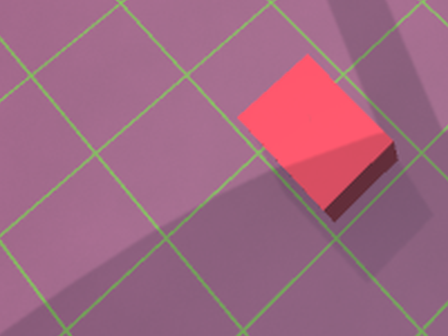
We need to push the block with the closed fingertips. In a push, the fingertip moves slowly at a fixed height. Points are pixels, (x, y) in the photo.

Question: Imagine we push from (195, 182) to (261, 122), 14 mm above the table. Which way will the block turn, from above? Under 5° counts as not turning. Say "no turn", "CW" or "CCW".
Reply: CW
